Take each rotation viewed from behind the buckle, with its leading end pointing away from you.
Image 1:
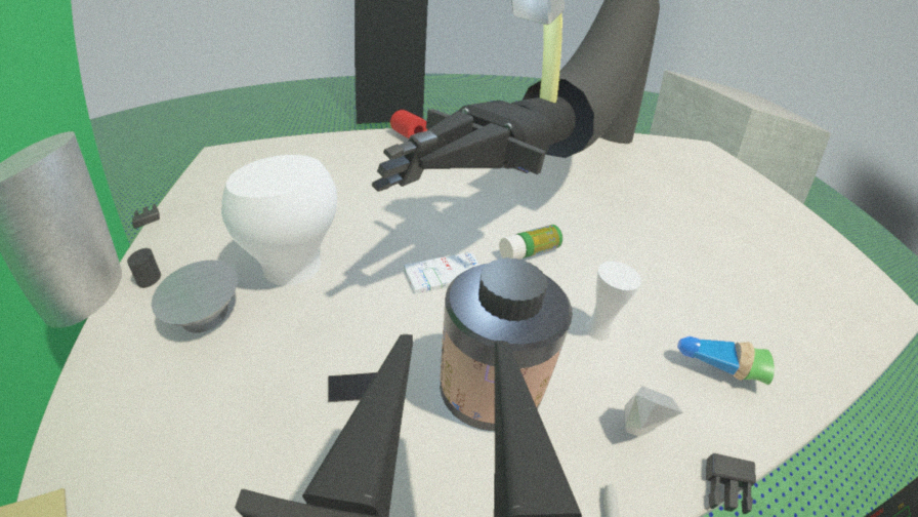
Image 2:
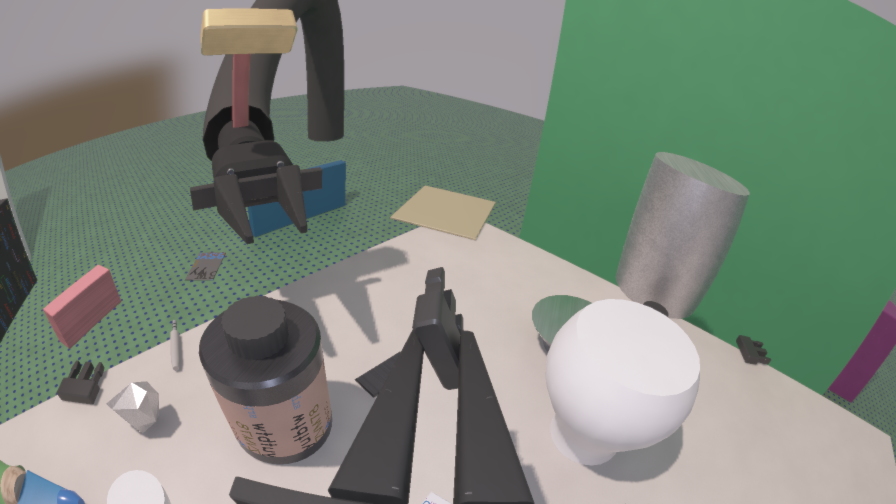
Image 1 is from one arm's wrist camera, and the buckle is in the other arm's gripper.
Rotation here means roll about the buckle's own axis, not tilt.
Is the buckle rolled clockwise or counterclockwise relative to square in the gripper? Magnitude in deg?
21.1° counterclockwise

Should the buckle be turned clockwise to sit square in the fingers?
Yes

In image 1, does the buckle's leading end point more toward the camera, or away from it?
Toward
